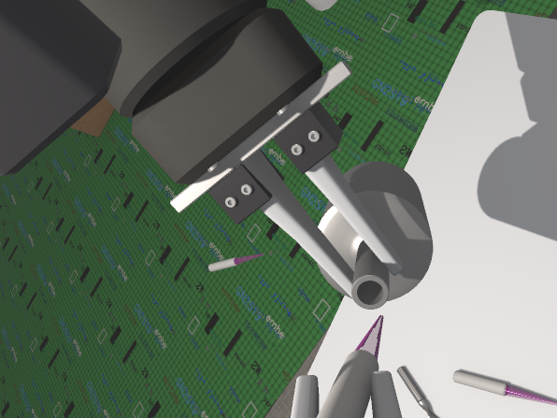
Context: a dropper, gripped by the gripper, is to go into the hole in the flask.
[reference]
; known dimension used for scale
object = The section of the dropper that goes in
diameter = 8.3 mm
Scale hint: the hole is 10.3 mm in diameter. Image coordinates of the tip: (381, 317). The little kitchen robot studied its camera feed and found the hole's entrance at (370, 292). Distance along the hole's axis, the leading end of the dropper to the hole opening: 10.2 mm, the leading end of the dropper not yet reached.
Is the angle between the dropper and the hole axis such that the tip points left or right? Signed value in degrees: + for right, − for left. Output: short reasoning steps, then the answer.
Tip at (381, 317)
50 mm back along its center line: (359, 372)
If it were straight, that would be at (379, 401)
The difference has a component of 21.7 px left
At about 3.61 px/mm, that's 21.7 / 3.61 = 6.0 mm
Its tail end leans asin(6.0 / 50) = 7° that way, so its tip points right
Final answer: 7
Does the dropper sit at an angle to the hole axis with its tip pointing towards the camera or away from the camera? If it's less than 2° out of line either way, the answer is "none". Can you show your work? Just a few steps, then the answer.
Tip at (381, 317)
50 mm back along its center line: (359, 372)
If it were straight, that would be at (379, 401)
The difference has a component of 25.2 px towards the camera
At about 3.11 px/mm, that's 25.2 / 3.11 = 8.1 mm
Its tail end leans asin(8.1 / 50) = 9° that way, so its tip points away from the camera
Final answer: Away
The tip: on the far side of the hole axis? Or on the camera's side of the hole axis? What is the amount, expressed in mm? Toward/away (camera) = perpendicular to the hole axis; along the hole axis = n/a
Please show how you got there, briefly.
Tip at (381, 317), hole at (370, 292)
Gap along the axis ≈ 10.2 mm
Pushed straight in, it lands at (381, 304)
Its miss has a component of 11.3 px away from the camera
Scale that way ≈ 2.35 px/mm
Offset = 11.3 / 2.35 = 4.8 mm
Final answer: Far side, 4.8 mm
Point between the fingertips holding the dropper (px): (344, 385)
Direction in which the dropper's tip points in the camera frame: [0.17, -0.13, 0.98]
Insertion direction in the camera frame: [0.06, -0.30, 0.95]
